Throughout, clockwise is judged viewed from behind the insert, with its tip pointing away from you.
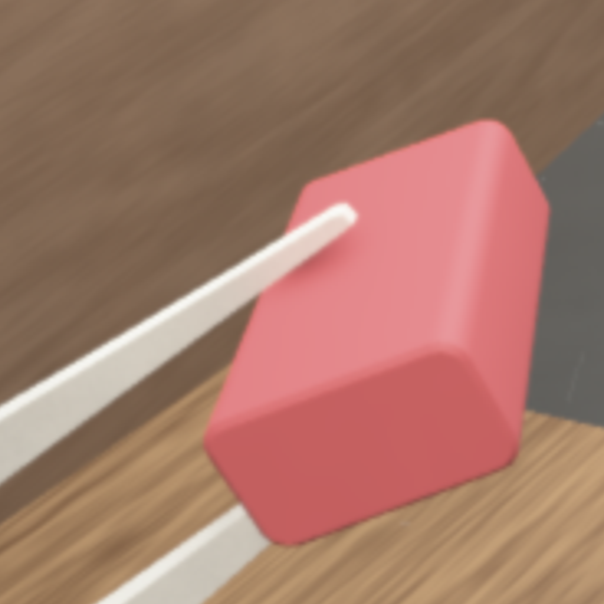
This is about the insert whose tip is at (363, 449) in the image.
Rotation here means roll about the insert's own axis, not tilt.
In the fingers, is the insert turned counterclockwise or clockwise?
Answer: Counterclockwise

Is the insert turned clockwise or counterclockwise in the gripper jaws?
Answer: Counterclockwise
